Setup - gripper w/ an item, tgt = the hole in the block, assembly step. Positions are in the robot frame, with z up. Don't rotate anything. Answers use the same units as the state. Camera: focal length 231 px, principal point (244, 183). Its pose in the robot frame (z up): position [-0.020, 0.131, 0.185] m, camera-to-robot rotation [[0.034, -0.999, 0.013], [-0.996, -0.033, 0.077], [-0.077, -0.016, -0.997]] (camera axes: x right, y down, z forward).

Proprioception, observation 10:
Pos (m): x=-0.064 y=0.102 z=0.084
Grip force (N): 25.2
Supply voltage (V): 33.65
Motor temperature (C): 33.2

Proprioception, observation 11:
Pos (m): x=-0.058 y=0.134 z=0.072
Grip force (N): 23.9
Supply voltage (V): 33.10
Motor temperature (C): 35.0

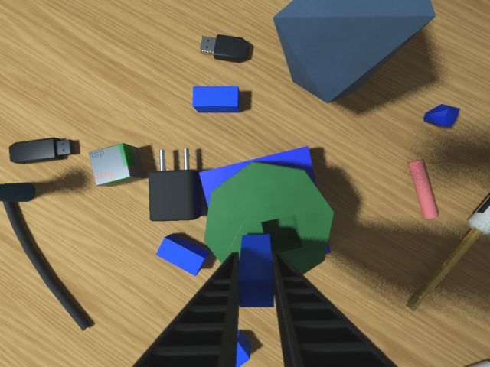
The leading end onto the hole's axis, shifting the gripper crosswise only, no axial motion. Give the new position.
x=-0.052 y=0.120 z=0.072
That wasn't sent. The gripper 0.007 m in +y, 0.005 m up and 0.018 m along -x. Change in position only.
x=-0.018 y=0.007 z=0.005
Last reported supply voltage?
33.10 V
